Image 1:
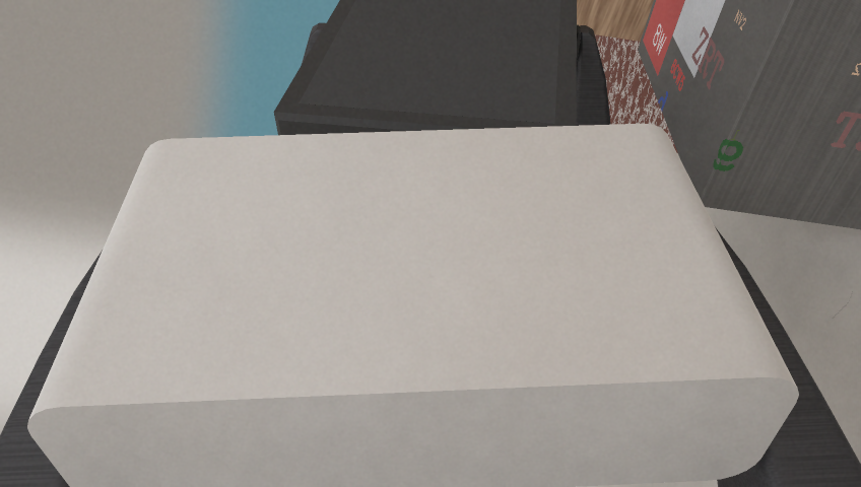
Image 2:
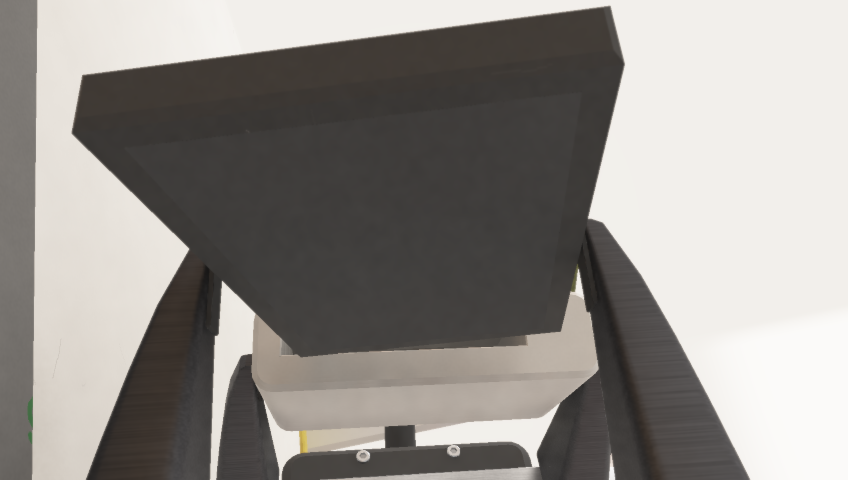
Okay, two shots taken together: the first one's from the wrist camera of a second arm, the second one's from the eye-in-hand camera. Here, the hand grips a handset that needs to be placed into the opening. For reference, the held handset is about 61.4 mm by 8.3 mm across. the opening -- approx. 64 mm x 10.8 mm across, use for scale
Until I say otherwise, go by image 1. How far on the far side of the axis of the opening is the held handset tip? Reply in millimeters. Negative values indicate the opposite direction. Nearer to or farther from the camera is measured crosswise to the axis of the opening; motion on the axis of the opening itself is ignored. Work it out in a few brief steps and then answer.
Image 1: leading end at (420, 144), opening at (445, 171)
Image 2: leading end at (428, 329), opening at (405, 329)
Let g be the gap along the axis, d the offset away from image 1's camera, and s the offset to the right in image 1
s ≈ -4.4 mm
In image 1 it looks 6.0 mm out along the axis: 0.61 g - 0.79 d - 0.02 s = 6.0
In image 2 it looks 1.2 mm out along the axis: 0.32 g - 0.93 d - 0.18 s = 1.2
Solving: g = 16.5 mm, d = 5.2 mm
=> +5.2
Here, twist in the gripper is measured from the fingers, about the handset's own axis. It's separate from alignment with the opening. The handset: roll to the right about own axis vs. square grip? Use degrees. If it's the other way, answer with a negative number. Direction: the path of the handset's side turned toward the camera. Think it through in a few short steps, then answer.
Across its leading end, its midline runs from (280, 132) to (567, 156)
Square in the fingers, that would run from (280, 132) to (567, 156)
So it's rolled about 0°
=> 0
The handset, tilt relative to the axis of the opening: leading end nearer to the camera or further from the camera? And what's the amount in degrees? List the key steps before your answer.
Leading end at (420, 144)
50 mm back along its center line: (452, 32)
If it were straight, that would be at (413, 30)
The difference has a component of 2.8 px further from the camera
At about 3.66 px/mm, that's 2.8 / 3.66 = 0.8 mm
Its tail end leans asin(0.8 / 50) = 1° that way, so its leading end points nearer to the camera
=> nearer, 1 deg
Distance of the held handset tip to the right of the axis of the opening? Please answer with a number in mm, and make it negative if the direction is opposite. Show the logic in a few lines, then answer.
Leading end at (420, 144), opening at (445, 171)
Gap along the axis ≈ 16.5 mm
Pushed straight in, it lands at (423, 195)
Its miss has a component of 24.1 px to the left
Scale that way ≈ 5.45 px/mm
Offset = 24.1 / 5.45 = 4.4 mm
=> -4.4
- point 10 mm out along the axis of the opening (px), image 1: (442, 139)
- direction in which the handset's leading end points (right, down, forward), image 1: [-0.16, 0.68, -0.72]
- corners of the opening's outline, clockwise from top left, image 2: (281, 314), (521, 306), (526, 345), (280, 354)
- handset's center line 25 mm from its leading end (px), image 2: (415, 292)
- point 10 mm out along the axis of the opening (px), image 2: (407, 317)
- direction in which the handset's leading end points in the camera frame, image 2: [0.11, 0.42, 0.90]
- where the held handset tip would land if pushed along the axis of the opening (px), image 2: (422, 349)
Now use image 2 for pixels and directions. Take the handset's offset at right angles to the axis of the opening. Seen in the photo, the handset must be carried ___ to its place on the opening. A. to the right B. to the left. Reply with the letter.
B
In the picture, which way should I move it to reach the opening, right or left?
left
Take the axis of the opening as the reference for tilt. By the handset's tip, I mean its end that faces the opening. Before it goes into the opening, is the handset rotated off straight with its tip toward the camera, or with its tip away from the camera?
It's rotated with its tip away from the camera.
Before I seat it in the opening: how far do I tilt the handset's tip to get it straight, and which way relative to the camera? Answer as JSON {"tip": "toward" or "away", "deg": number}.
{"tip": "toward", "deg": 4}
